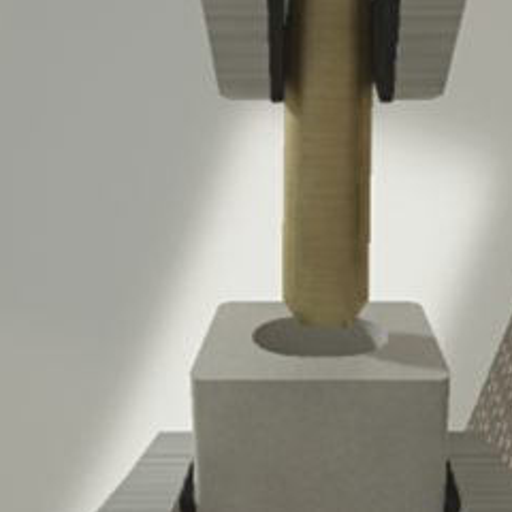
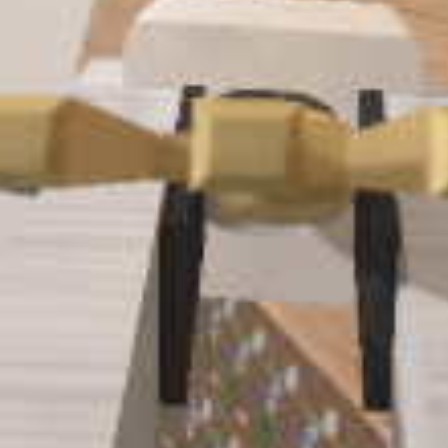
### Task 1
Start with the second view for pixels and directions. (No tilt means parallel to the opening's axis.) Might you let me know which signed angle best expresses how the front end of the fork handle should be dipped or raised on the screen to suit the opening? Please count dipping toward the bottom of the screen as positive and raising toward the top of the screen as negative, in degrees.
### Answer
-13.0°
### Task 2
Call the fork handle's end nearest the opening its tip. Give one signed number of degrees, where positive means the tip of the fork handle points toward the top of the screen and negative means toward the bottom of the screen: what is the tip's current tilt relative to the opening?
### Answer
-13.0
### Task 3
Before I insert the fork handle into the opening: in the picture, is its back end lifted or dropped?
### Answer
Lifted
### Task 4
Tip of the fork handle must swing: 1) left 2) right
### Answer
2
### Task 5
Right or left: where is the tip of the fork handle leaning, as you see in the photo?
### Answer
left
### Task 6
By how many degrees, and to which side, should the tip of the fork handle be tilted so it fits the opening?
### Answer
1.6° to the right
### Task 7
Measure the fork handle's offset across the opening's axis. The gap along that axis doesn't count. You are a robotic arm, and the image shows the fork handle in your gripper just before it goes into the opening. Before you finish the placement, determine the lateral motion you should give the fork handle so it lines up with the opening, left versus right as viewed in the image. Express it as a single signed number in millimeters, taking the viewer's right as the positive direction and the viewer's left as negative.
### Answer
-0.8 mm
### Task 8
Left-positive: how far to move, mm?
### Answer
0.8 mm
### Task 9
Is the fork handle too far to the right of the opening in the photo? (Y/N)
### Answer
Y
